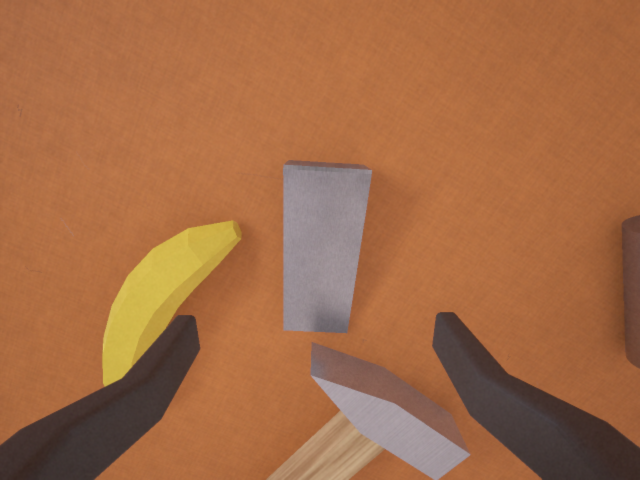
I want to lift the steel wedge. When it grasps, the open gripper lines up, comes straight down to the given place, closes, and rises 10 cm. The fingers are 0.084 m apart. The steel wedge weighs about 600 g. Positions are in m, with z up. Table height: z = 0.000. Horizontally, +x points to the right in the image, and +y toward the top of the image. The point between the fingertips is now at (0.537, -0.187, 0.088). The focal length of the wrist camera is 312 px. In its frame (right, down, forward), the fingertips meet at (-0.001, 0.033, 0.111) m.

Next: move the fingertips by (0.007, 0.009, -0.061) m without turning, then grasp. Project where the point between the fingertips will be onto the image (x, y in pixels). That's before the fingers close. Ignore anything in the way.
(330, 248)

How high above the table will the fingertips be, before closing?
0.027 m

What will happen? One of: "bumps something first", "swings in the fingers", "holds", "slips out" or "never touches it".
never touches it

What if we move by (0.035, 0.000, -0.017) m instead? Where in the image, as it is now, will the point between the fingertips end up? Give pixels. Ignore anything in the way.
(401, 307)

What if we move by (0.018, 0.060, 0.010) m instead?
(383, 162)

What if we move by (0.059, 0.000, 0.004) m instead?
(486, 338)
